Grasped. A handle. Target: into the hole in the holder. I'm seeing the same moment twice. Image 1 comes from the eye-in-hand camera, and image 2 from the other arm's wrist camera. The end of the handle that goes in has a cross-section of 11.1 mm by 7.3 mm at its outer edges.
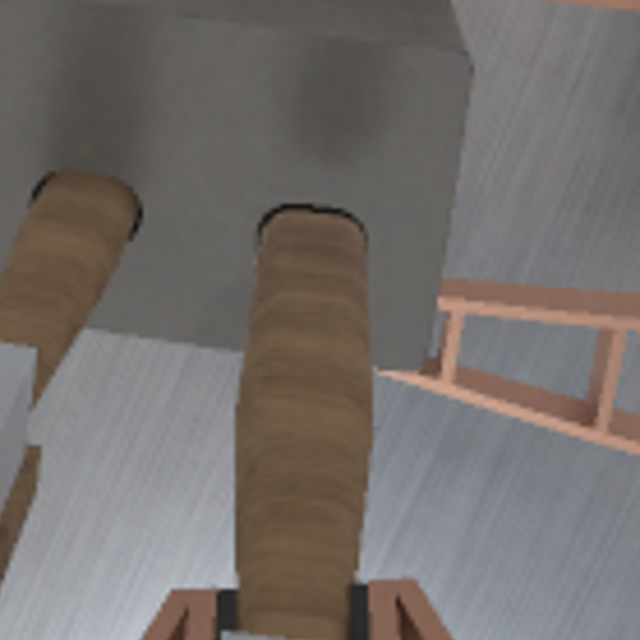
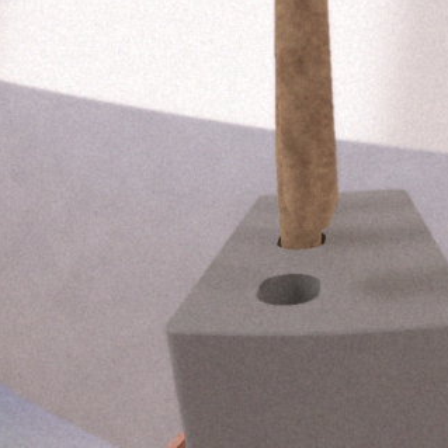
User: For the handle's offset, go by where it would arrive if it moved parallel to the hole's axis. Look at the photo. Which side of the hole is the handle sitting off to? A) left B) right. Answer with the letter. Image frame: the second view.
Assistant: B
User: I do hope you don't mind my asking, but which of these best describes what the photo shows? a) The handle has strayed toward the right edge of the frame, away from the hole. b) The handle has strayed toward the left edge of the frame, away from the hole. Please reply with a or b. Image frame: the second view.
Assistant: a
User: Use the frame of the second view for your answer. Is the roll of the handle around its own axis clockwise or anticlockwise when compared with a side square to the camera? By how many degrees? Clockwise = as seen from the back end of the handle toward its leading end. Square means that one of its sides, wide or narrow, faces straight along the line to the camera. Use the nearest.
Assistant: clockwise, 3 degrees
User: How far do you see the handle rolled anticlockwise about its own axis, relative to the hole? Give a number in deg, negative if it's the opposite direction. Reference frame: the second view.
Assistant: 0
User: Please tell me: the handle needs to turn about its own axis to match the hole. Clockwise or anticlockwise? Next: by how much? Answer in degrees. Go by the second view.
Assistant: 0 degrees
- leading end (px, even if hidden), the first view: (313, 234)
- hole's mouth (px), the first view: (311, 242)
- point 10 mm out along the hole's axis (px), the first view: (309, 271)
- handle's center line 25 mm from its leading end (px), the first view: (309, 314)
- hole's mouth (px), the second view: (289, 288)
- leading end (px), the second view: (313, 223)
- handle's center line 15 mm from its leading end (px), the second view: (307, 117)
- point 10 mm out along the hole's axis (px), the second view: (284, 222)
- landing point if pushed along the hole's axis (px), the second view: (317, 287)
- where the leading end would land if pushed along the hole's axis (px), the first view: (314, 208)
